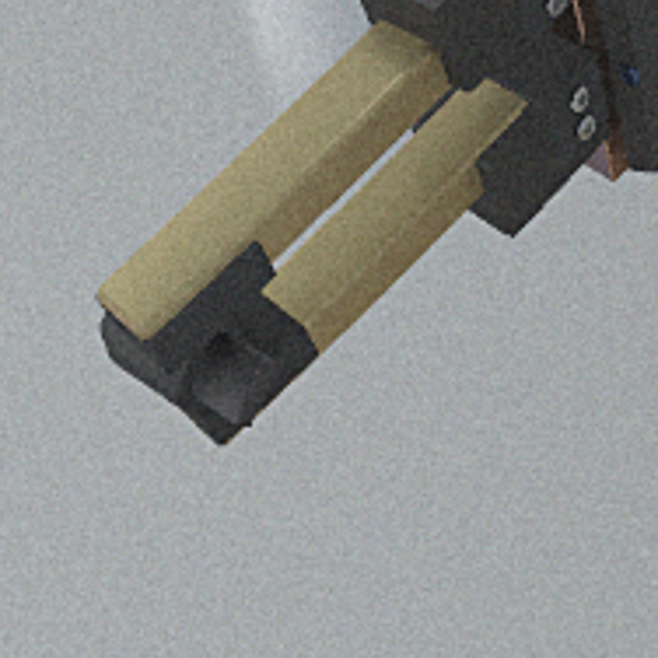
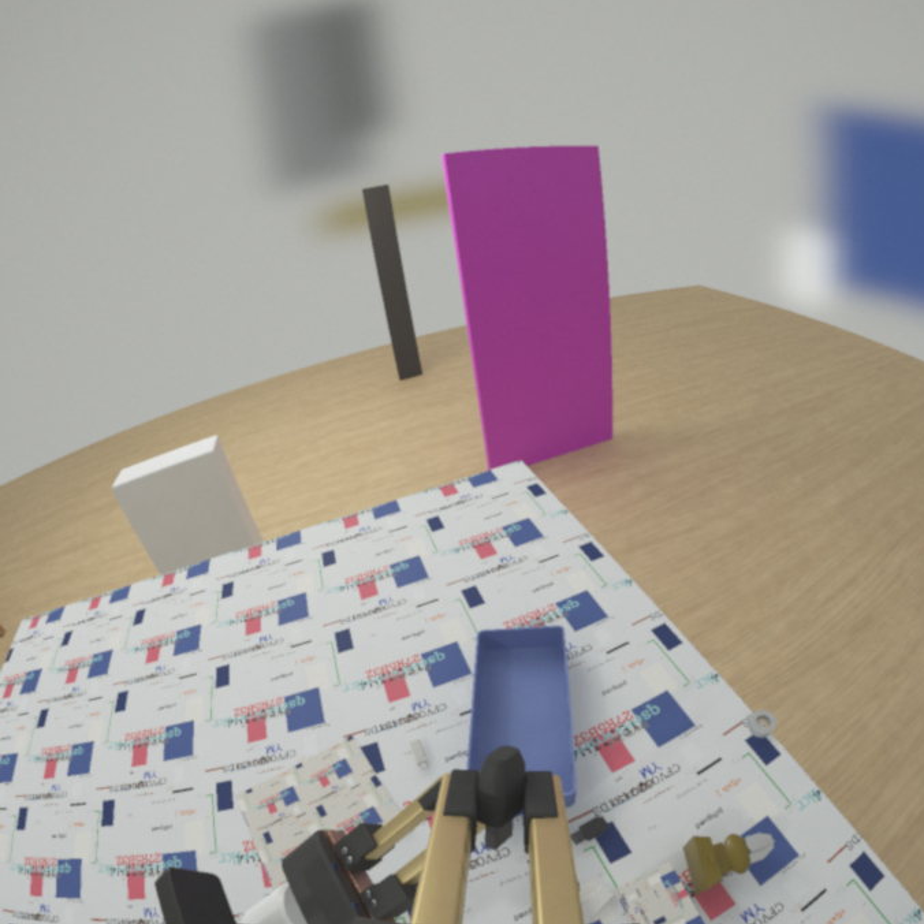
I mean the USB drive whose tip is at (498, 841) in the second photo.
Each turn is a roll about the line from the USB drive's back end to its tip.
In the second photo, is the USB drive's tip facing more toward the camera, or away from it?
Away
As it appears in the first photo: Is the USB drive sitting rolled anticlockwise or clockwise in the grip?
Anticlockwise
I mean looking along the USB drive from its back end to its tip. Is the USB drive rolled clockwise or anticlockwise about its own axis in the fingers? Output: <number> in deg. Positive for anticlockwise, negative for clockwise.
-30
